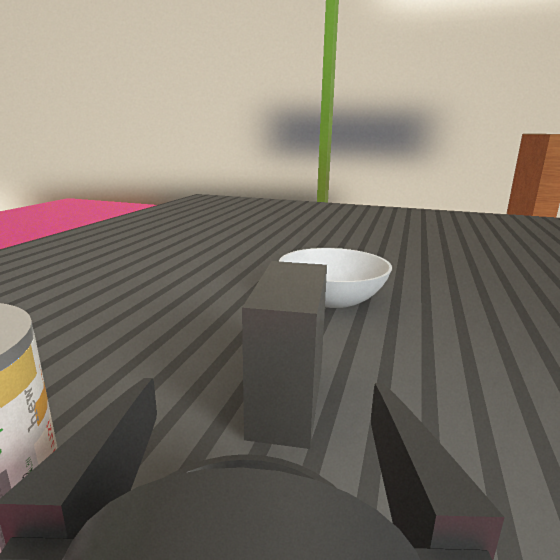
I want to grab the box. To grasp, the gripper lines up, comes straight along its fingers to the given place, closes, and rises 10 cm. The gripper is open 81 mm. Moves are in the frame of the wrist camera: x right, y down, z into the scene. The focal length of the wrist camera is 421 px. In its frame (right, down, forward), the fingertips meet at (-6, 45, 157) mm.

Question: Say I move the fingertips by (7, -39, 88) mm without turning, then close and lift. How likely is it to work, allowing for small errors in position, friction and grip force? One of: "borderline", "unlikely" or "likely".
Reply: likely

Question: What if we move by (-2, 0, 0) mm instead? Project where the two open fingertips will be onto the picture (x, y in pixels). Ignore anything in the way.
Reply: (149, 396) and (365, 401)

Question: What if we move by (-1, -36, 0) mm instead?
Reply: (153, 301) and (370, 305)
